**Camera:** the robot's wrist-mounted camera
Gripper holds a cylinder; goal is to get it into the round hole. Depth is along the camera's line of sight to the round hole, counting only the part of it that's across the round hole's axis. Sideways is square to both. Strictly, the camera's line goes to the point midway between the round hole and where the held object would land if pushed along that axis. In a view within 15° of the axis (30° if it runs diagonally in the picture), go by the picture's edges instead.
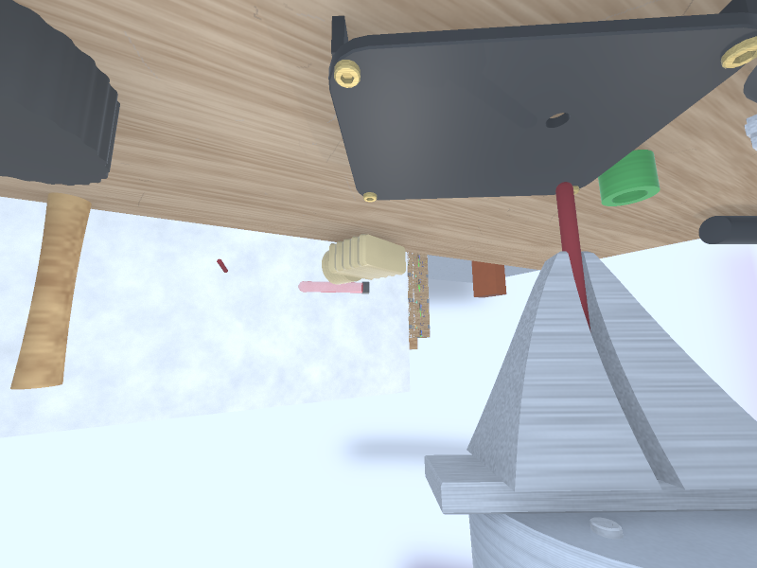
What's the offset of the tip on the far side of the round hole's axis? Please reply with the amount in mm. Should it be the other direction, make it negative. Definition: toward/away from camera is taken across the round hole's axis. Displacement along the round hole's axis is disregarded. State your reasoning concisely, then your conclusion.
Tip at (563, 182), round hole at (557, 120)
Gap along the axis ≈ 13.4 mm
Pushed straight in, it lands at (559, 145)
Its miss has a component of 24.2 px away from the camera
Scale that way ≈ 1.78 px/mm
Offset = 24.2 / 1.78 = 13.6 mm
=> 13.6

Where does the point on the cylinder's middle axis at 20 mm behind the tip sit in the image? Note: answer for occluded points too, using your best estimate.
(570, 242)

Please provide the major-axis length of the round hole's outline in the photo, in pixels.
26 px

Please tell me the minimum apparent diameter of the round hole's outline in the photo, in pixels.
12 px

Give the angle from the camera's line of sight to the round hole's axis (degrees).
57°

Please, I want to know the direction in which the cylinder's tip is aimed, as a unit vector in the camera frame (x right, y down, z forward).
[-0.01, -0.99, 0.16]

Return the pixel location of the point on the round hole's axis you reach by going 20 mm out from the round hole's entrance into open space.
(564, 184)

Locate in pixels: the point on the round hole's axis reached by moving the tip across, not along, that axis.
(562, 162)
